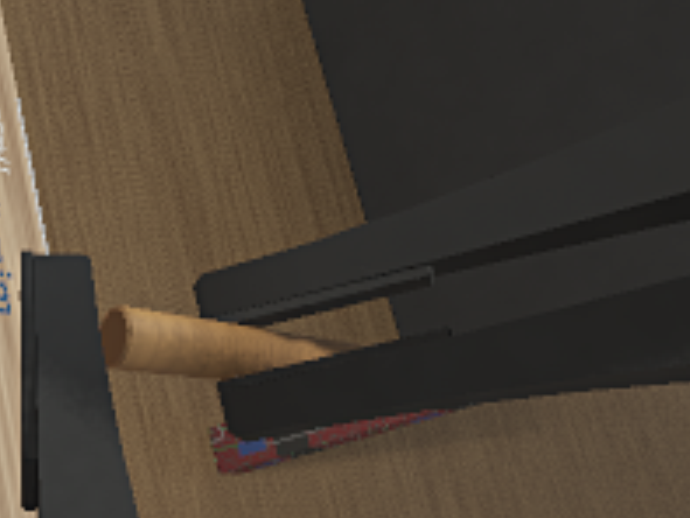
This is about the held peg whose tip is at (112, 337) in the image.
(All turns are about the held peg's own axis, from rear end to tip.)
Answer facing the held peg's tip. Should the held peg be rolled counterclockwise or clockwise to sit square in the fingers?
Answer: counterclockwise
